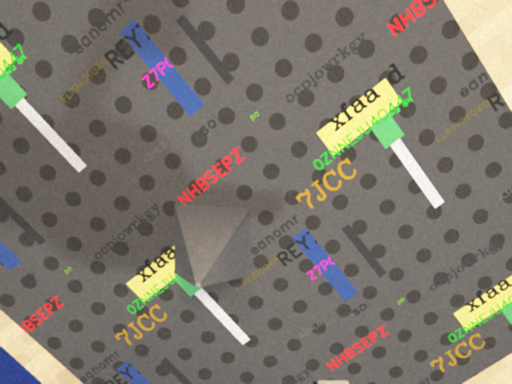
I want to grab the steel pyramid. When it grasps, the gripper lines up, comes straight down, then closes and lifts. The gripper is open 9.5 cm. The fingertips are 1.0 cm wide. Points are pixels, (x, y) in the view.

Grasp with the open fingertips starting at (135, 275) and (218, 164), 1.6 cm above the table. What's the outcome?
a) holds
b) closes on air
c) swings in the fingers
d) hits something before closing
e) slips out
e
